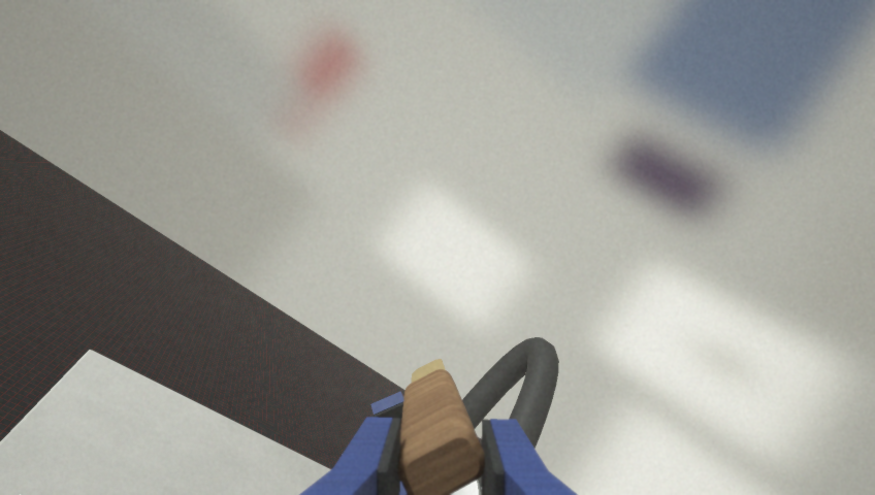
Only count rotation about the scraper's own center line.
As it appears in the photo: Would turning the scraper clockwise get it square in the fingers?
yes
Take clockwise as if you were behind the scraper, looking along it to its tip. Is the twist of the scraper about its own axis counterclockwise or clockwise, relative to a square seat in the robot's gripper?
counterclockwise
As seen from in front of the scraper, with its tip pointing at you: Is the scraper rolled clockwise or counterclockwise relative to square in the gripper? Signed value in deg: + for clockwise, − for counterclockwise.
27
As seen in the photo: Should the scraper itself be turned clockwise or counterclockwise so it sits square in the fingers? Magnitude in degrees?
27° clockwise
